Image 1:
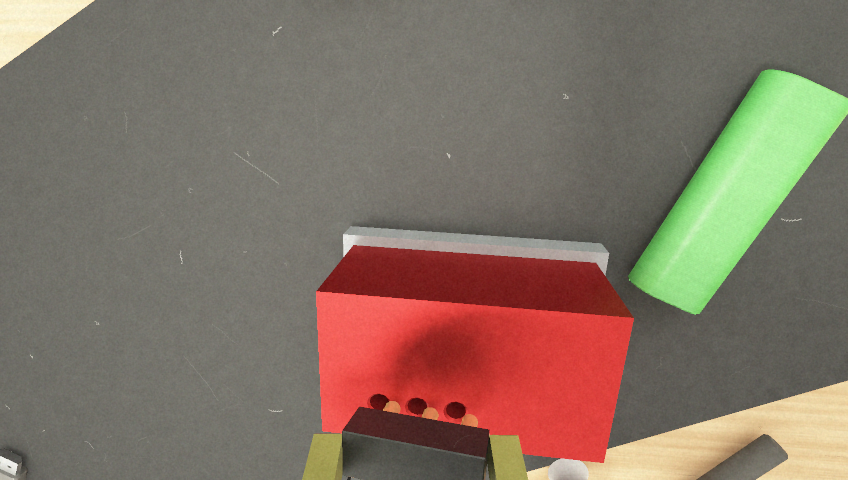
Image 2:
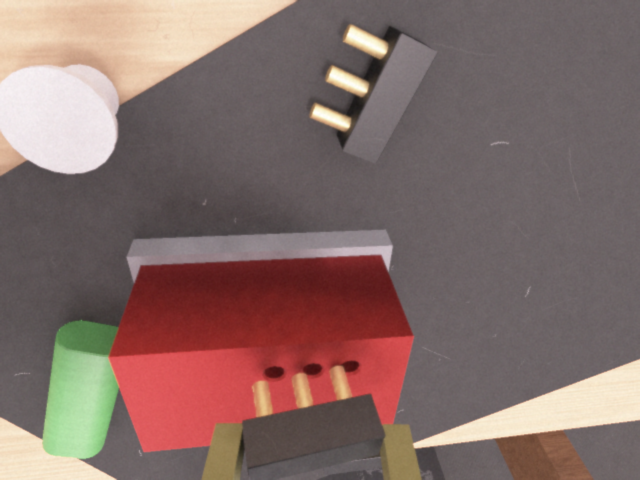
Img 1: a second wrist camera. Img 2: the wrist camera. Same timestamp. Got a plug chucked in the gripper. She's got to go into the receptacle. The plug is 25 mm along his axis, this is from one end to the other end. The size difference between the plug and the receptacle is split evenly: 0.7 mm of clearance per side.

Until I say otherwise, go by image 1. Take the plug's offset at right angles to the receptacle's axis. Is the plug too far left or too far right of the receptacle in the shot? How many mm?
Right, 4.5 mm

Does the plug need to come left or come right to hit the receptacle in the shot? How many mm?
Left, 4.5 mm

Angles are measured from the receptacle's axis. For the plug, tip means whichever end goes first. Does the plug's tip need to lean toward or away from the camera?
It needs to lean toward the camera.

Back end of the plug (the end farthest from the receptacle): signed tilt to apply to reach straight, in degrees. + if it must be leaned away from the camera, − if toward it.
8°

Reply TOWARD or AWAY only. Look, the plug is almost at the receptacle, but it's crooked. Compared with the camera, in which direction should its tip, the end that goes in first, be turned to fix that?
TOWARD

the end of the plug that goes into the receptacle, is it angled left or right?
right
